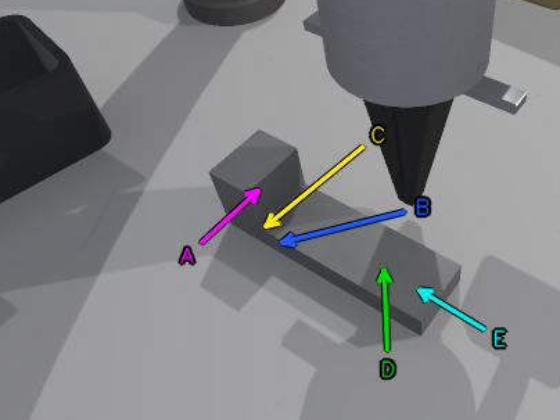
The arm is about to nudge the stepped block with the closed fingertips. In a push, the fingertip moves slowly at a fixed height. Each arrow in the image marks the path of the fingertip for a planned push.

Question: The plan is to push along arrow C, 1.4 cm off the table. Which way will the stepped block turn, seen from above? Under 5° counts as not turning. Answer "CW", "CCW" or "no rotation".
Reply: CCW
